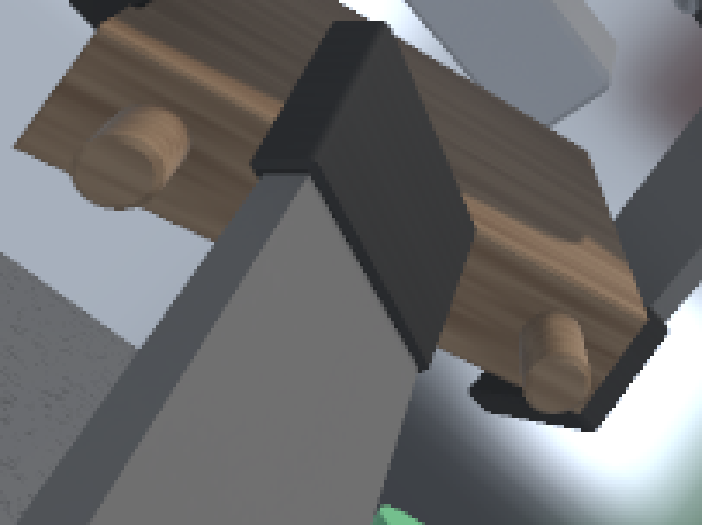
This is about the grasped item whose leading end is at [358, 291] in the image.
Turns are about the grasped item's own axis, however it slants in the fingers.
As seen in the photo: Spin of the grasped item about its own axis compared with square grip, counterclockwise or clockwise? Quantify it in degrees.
counterclockwise, 19 deg
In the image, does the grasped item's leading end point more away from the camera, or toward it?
toward
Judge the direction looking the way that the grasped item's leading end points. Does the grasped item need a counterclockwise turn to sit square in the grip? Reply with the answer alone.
yes
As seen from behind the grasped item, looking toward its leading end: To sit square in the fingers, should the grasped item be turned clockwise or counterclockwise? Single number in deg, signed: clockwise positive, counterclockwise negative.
-19
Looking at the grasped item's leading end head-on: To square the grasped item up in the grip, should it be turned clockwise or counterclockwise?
clockwise
